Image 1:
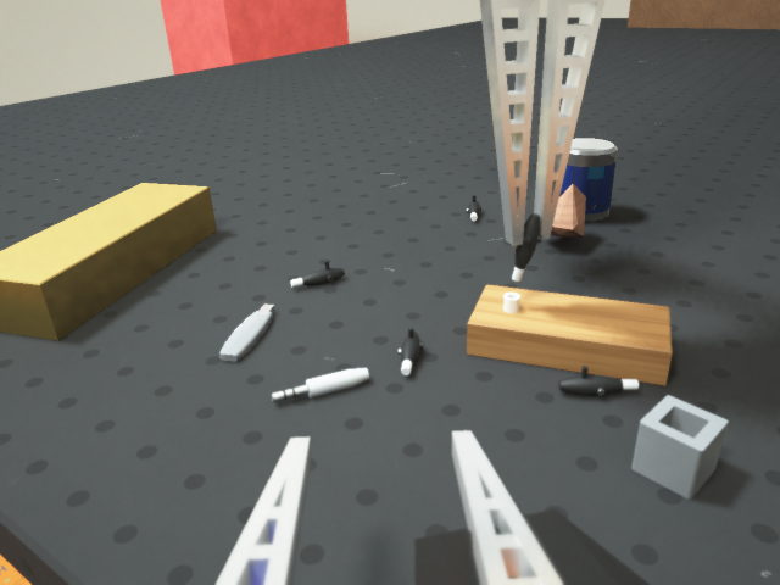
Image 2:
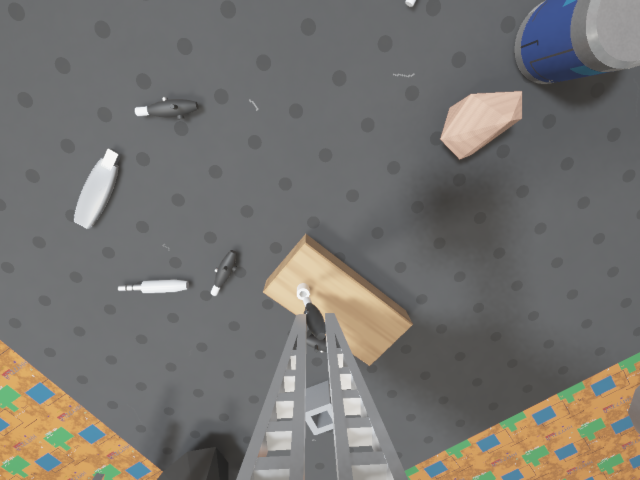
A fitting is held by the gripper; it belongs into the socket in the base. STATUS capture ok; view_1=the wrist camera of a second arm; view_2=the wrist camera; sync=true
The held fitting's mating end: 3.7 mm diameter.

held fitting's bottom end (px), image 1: [516, 279]
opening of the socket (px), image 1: [511, 296]
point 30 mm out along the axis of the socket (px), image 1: [515, 228]
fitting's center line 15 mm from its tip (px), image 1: [526, 246]
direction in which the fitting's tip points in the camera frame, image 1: [-0.18, 0.88, 0.43]
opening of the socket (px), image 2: [303, 294]
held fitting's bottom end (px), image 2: [306, 299]
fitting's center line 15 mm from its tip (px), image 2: [313, 317]
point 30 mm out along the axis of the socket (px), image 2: [301, 328]
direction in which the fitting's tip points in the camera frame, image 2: [-0.24, -0.36, 0.90]
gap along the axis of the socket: 7.0 mm
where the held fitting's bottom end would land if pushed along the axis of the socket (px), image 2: [306, 292]
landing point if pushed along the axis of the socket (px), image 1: [515, 294]
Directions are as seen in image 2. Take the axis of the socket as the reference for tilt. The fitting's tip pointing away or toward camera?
toward
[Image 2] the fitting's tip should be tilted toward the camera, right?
no
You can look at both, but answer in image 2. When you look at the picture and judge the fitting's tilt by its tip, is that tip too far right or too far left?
The tip is too far left.
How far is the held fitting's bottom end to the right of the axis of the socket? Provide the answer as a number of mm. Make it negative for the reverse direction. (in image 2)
+2.0
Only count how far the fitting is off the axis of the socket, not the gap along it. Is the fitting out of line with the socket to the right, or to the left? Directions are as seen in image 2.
right
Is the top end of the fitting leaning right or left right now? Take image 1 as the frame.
Right
